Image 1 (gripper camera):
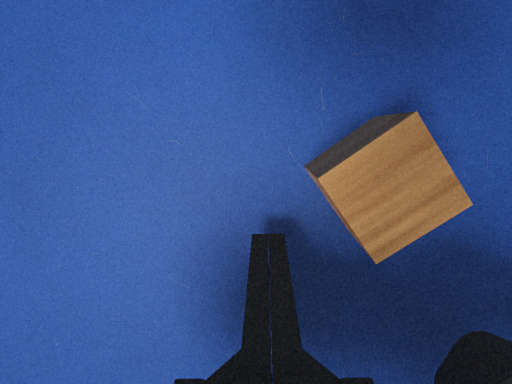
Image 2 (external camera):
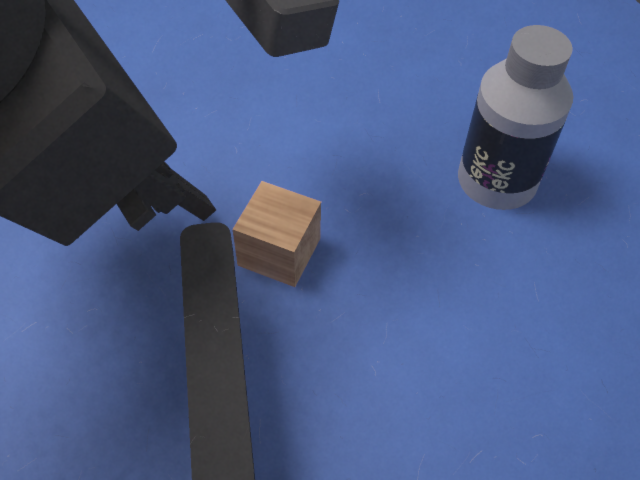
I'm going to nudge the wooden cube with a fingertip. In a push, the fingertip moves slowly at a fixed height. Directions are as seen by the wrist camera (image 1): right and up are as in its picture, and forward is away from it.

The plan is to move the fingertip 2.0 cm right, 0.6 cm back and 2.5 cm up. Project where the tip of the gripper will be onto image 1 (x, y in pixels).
(324, 175)

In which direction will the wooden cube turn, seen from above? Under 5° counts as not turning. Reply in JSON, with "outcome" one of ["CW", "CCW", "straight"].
{"outcome": "CW"}

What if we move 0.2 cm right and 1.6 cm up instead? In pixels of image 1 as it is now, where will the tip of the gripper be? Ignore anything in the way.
(274, 201)
